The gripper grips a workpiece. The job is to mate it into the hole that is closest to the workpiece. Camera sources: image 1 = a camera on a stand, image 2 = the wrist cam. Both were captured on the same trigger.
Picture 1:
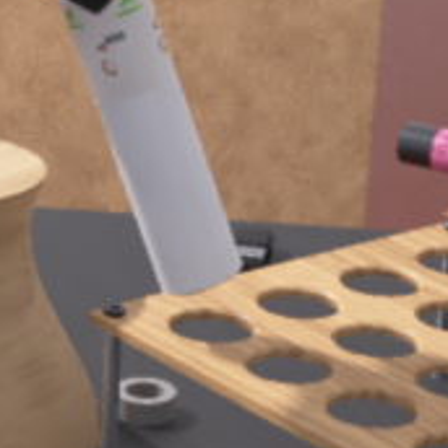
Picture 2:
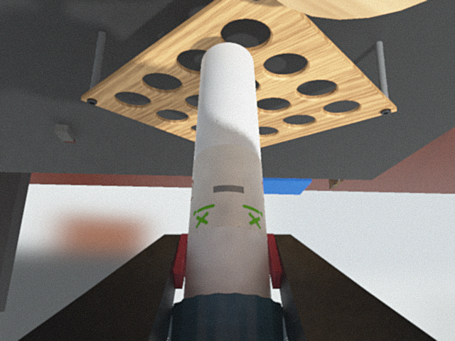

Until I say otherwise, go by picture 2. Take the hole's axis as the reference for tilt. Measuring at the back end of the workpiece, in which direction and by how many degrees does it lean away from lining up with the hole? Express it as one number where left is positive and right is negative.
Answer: -2°

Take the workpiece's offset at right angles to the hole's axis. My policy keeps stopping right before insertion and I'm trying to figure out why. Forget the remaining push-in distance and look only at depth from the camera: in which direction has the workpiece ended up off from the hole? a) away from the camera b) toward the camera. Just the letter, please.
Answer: b

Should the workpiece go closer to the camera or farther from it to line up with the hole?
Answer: Farther

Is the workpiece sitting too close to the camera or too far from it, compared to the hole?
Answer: Too close

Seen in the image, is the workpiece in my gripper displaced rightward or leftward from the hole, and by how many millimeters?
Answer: Leftward, 8 mm

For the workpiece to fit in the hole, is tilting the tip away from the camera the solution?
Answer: No

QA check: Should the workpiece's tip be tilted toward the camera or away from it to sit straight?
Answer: The tip should be tilted 22° toward the camera.

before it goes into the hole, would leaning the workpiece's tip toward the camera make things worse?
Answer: no
